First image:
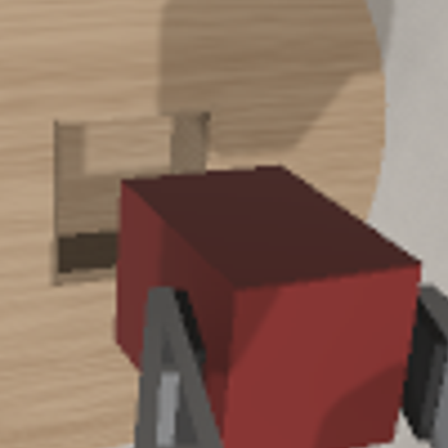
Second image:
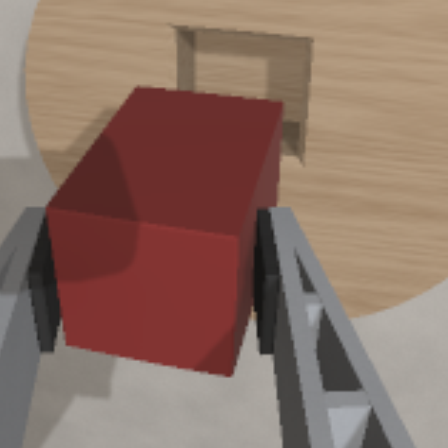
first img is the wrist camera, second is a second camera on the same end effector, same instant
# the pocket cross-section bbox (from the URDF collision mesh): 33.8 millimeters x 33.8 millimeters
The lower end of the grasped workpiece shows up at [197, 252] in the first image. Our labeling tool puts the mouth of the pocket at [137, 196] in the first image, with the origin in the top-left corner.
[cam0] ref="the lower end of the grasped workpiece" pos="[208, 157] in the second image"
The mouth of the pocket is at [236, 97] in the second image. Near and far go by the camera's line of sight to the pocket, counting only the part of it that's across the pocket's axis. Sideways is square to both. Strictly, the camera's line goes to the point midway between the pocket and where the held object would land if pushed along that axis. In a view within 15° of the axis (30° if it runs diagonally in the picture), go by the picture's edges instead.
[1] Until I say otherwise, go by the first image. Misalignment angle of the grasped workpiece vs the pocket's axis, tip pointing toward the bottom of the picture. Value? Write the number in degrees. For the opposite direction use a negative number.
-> 0
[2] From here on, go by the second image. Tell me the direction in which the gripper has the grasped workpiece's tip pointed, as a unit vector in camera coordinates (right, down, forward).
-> [0.25, -0.47, 0.84]
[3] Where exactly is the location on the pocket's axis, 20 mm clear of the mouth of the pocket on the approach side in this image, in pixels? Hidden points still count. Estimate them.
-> [220, 133]
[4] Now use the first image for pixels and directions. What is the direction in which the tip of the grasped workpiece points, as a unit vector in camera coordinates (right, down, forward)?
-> [-0.25, -0.32, 0.91]
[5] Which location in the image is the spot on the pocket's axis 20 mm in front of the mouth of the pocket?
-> [173, 230]
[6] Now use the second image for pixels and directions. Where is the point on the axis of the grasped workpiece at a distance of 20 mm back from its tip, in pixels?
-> [186, 205]
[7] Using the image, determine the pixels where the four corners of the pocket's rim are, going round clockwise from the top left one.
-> [173, 32], [305, 44], [296, 160], [175, 145]
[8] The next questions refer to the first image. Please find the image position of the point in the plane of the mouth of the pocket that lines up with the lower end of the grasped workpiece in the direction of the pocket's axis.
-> [138, 196]
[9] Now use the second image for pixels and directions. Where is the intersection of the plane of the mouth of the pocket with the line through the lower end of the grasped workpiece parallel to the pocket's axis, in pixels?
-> [236, 97]
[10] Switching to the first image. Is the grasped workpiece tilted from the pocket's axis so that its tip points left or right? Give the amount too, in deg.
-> 0°
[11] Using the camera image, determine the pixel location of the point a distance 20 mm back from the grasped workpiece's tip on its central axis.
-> [242, 294]
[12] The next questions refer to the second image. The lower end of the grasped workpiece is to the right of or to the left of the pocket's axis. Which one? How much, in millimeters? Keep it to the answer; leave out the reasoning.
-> Left, 0.1 mm
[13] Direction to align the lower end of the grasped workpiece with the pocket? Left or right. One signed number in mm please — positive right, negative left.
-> +0.1
